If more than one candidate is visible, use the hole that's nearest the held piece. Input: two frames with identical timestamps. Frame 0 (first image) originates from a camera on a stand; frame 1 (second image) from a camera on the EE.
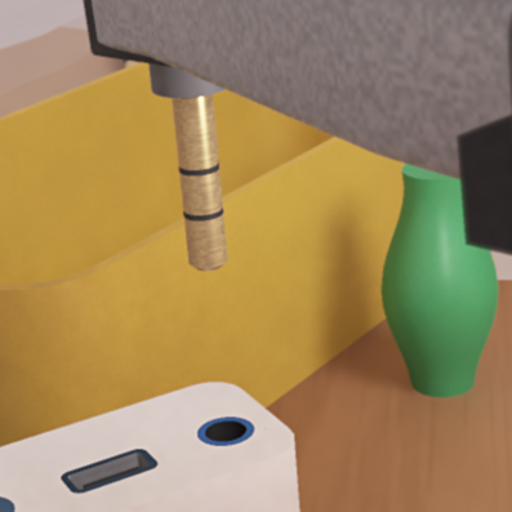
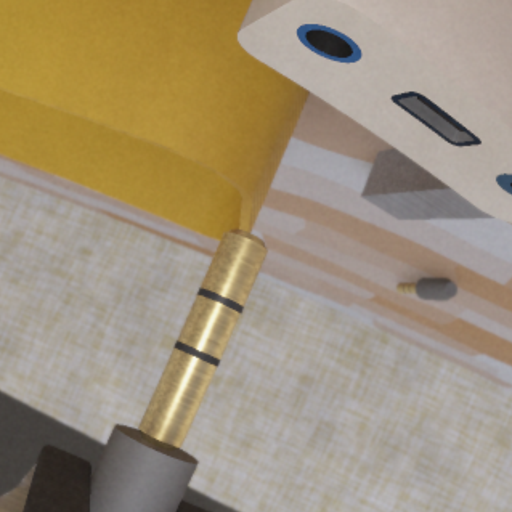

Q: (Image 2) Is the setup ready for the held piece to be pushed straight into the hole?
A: Yes. It's lined up and straight, so push it straight in.
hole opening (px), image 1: [225, 431]
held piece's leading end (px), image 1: [208, 265]
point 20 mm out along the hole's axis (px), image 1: [215, 323]
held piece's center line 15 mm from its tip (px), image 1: [200, 178]
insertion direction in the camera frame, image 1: [0.07, 0.93, 0.36]
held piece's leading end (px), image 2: [248, 235]
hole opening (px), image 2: [329, 43]
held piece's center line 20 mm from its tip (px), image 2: [188, 374]
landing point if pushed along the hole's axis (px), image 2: [328, 44]
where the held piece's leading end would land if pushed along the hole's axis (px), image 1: [224, 430]
